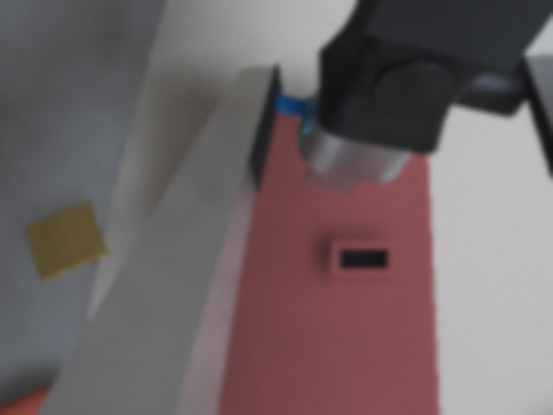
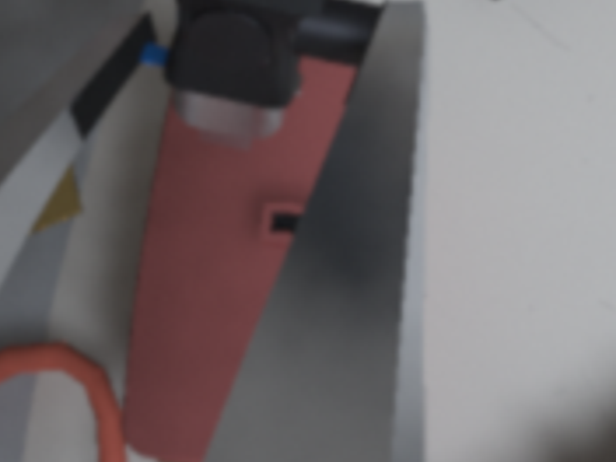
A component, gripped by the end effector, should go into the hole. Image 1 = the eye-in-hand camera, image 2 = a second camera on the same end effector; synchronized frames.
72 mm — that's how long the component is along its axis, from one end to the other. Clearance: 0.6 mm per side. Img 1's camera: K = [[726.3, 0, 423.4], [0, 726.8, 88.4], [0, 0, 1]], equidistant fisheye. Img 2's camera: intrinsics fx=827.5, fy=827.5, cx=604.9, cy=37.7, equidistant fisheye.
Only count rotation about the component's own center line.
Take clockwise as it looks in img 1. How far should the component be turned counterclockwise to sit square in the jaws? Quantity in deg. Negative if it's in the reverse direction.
-3
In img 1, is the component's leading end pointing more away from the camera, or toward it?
away
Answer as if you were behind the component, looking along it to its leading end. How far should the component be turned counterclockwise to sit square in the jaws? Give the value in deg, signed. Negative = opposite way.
-3
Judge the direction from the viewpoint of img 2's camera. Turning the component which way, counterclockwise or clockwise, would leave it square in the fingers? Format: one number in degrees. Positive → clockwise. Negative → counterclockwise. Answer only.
3
